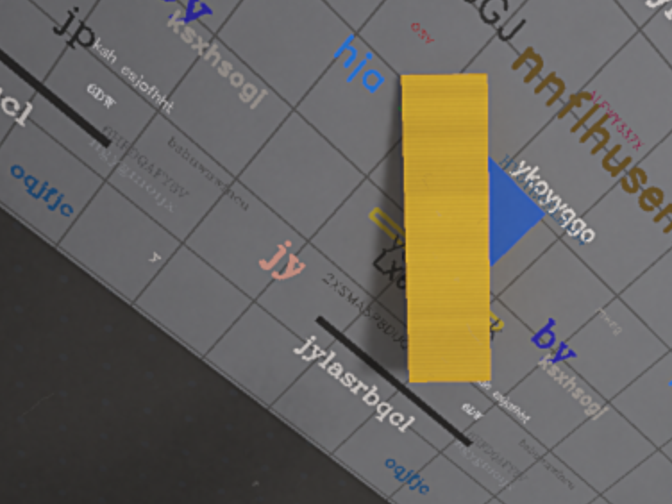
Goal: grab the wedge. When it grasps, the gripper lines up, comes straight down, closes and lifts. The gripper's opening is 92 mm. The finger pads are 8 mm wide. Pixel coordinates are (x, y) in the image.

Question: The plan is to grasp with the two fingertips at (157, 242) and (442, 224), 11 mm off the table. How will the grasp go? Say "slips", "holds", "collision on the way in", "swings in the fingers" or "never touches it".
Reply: collision on the way in
